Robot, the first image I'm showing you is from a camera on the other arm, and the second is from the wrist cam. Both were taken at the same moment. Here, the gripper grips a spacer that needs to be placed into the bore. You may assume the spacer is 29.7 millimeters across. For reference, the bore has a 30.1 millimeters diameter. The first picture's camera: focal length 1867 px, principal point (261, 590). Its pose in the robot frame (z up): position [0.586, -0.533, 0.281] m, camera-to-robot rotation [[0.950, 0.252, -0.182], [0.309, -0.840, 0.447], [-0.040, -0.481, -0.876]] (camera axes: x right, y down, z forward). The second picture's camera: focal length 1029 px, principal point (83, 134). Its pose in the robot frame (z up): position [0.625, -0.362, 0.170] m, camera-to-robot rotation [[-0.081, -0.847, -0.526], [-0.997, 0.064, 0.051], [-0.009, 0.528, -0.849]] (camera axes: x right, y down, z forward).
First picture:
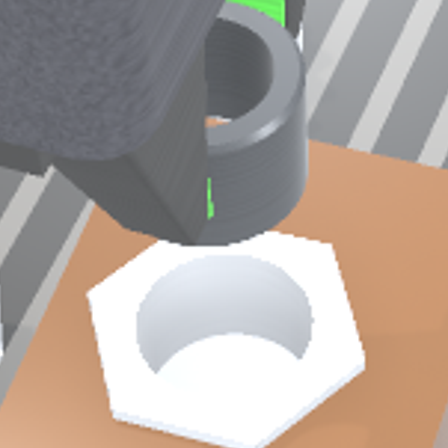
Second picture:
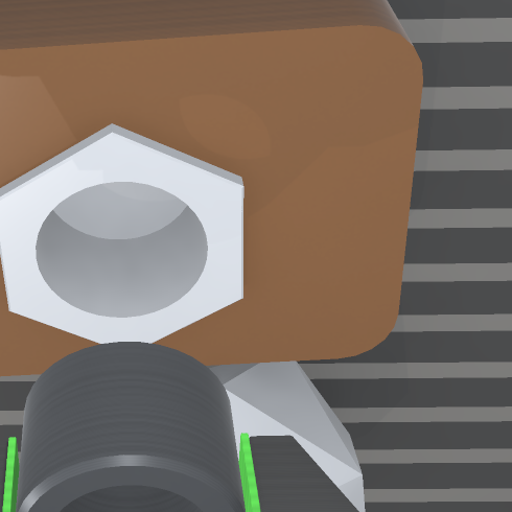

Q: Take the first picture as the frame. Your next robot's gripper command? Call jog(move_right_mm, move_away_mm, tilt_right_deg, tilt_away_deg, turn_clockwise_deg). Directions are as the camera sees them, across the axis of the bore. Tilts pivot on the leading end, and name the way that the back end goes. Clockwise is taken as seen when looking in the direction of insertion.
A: jog(0.1, 0.0, 0, 0, 0)

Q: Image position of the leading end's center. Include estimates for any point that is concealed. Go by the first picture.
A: (209, 170)

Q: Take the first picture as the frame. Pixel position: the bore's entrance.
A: (224, 323)

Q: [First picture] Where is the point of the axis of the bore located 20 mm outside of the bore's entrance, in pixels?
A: (216, 247)

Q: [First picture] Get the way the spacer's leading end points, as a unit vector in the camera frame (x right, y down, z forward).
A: [0.04, 0.49, 0.87]

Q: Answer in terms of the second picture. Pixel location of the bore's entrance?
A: (121, 252)

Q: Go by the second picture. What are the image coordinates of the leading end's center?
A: (127, 418)

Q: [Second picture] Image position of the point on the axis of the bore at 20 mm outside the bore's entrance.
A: (124, 331)

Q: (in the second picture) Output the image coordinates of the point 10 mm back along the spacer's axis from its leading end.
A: (129, 474)

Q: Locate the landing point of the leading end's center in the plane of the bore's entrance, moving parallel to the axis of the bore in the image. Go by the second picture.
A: (121, 252)

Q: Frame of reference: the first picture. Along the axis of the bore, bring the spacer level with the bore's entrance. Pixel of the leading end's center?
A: (223, 323)
